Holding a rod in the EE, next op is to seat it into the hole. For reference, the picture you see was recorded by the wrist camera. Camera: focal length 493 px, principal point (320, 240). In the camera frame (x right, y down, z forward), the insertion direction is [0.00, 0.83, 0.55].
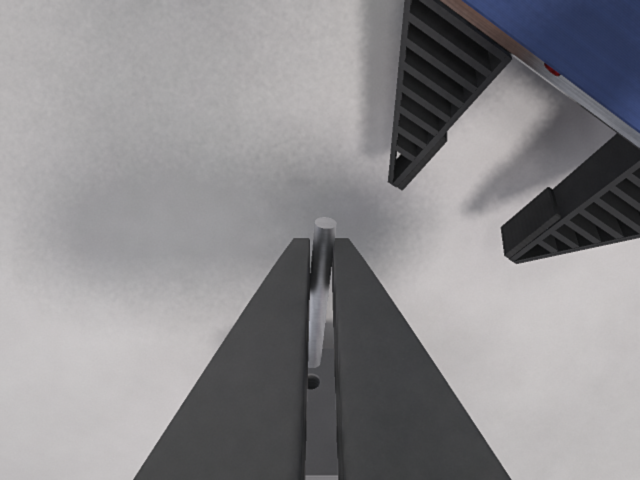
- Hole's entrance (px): (310, 381)
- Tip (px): (311, 361)
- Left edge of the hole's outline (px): (301, 381)
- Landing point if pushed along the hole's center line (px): (312, 392)
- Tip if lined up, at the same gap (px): (310, 350)
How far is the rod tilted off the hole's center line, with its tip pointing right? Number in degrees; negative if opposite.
-4.6
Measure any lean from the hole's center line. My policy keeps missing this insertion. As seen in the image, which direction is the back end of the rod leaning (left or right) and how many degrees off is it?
Right, 4.6 degrees
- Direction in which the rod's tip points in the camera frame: [-0.08, 0.84, 0.54]
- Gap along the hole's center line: 18.1 mm
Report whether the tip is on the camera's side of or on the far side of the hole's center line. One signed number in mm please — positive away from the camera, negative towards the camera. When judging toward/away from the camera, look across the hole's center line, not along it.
-5.6
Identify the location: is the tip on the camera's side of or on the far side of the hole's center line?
Camera's side
